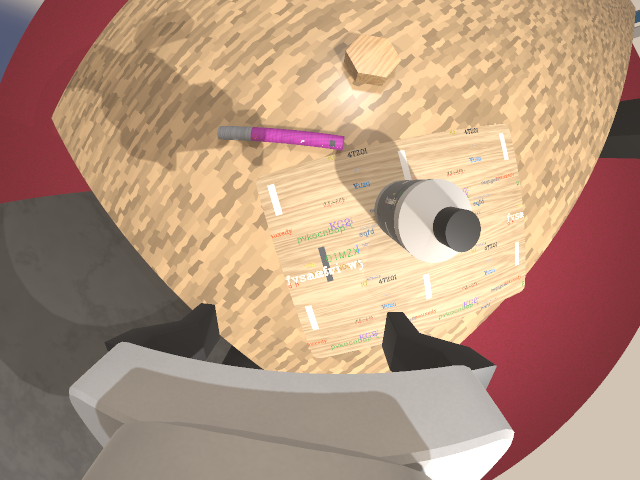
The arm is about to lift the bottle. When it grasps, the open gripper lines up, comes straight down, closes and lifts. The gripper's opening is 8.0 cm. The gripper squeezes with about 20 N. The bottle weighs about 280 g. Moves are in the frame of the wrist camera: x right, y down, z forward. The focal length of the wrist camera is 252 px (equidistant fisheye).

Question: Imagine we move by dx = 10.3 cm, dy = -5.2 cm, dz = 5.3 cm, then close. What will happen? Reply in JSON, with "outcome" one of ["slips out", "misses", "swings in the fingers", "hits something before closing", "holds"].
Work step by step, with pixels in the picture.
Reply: Open fingertips: (398, 221) and (492, 227)
Their height above the table: 11.6 cm
Way in: clear.
The fingers overlap it by 2.0 cm from their tips.
Width at the pads: 2.7 cm
Once gripped, the pads press on it head-on.
Weight: about 280 g
Center of mass: (420, 215), 0.1 cm horizontally from the middle of where it's gripped
The pads can hold that.
Answer: {"outcome": "holds"}
